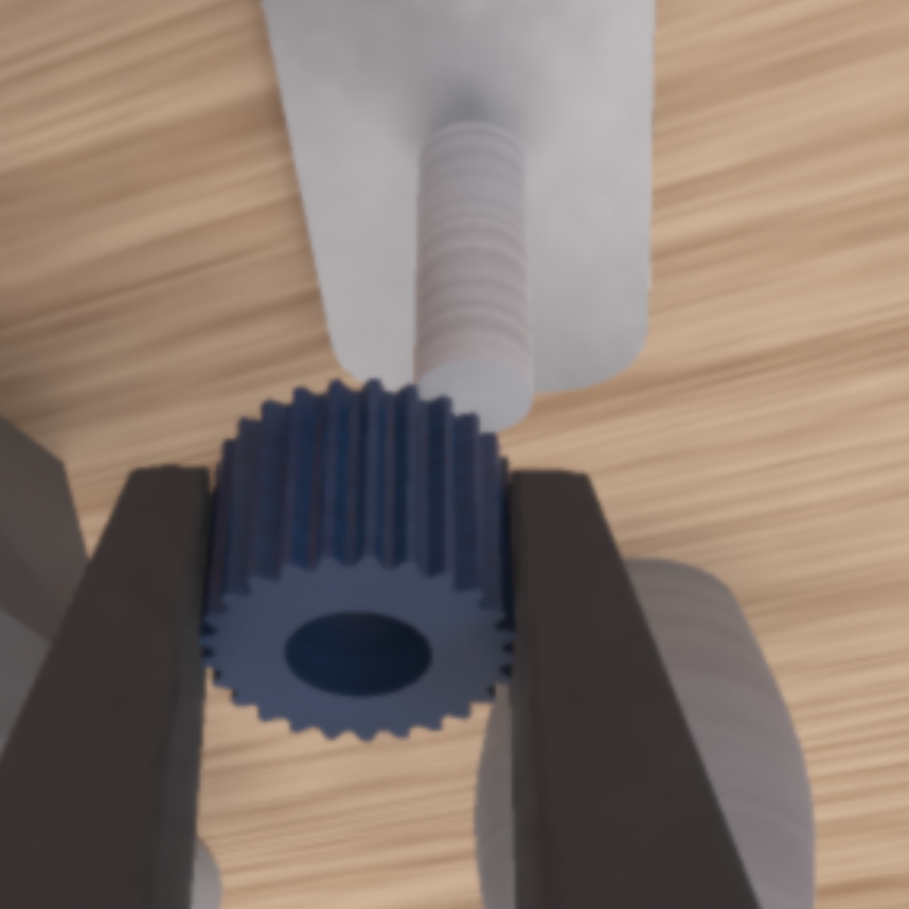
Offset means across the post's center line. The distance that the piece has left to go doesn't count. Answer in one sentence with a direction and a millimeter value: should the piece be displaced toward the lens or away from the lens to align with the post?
It should be displaced 2 mm away from the lens.

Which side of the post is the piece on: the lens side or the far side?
the lens side

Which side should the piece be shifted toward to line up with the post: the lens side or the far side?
the far side

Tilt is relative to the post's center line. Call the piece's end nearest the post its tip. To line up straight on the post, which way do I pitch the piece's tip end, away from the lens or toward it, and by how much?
Toward the lens, 4°

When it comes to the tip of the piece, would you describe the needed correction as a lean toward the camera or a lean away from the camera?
Toward

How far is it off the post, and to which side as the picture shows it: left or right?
10 mm to the left

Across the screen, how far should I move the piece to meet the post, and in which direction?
10 mm to the right

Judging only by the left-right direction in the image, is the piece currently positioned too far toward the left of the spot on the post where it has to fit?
Yes
